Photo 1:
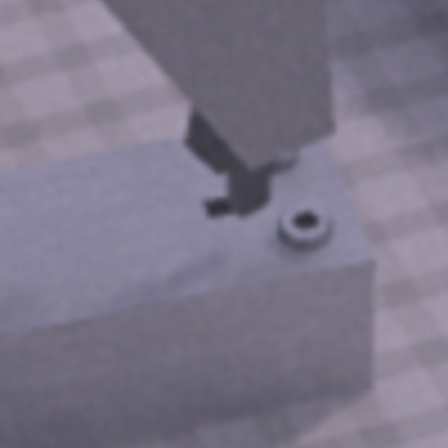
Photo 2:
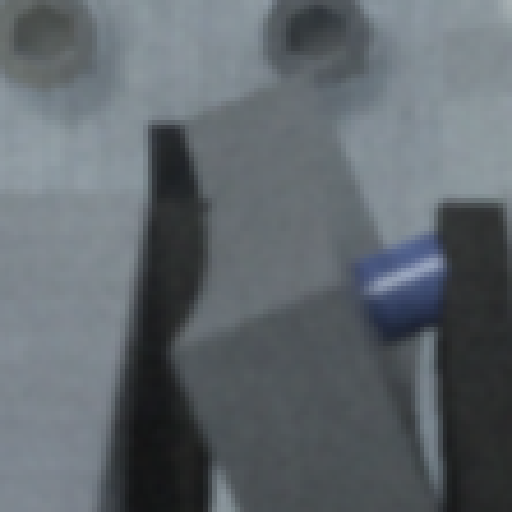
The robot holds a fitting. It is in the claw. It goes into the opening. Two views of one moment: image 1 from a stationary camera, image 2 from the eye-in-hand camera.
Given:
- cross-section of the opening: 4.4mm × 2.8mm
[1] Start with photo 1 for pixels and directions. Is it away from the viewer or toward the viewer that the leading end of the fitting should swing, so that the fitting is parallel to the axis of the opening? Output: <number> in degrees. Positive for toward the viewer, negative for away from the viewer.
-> 2
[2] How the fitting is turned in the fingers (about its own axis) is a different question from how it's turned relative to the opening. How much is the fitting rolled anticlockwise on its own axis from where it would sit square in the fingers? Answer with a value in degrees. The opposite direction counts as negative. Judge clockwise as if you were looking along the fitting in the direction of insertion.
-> 22
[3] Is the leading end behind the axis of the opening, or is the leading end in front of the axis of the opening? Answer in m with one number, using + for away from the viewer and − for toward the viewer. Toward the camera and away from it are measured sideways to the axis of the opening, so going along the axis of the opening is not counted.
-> -0.0048
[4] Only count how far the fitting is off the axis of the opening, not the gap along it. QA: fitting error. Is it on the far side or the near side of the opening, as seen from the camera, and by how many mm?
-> Near side, 4.8 mm
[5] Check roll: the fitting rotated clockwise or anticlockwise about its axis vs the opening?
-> Anticlockwise
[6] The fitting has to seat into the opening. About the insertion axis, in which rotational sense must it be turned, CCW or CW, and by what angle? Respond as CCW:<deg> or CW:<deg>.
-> CW:22
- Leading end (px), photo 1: [248, 209]
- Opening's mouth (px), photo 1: [226, 205]
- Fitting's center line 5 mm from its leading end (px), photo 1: [249, 172]
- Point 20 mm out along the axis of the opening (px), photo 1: [223, 51]
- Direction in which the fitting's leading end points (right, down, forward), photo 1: [0.03, 0.64, 0.77]
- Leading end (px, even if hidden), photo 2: [296, 174]
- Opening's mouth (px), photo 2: [178, 172]
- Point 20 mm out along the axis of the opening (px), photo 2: [154, 304]
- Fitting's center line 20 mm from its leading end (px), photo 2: [310, 300]
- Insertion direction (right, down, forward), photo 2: [0.00, -0.14, 0.99]
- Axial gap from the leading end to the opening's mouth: 0.0038 m
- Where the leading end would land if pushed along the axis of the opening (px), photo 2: [297, 153]
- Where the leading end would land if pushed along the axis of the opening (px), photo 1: [248, 238]
